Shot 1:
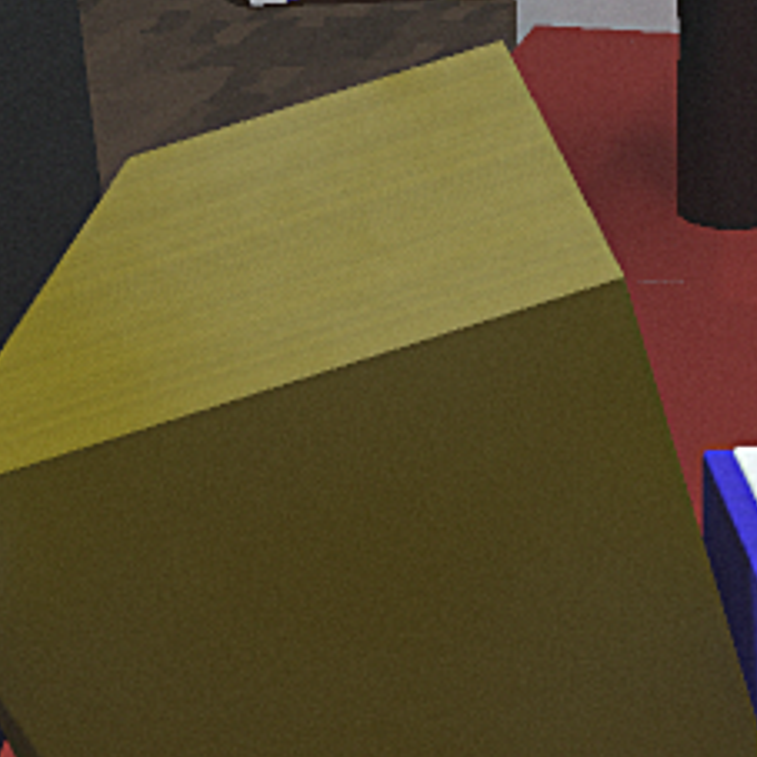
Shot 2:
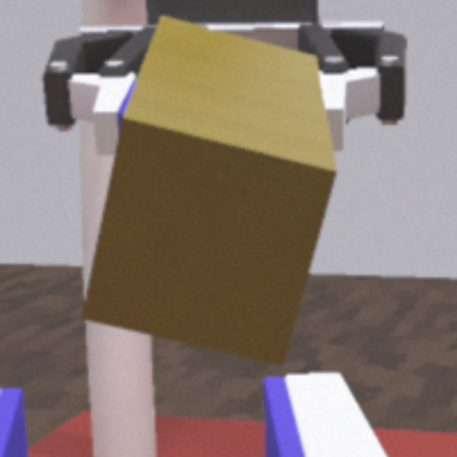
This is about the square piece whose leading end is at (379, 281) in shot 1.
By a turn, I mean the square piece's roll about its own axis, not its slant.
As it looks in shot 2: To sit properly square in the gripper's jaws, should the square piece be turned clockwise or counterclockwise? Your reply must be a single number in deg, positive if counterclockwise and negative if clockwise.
16
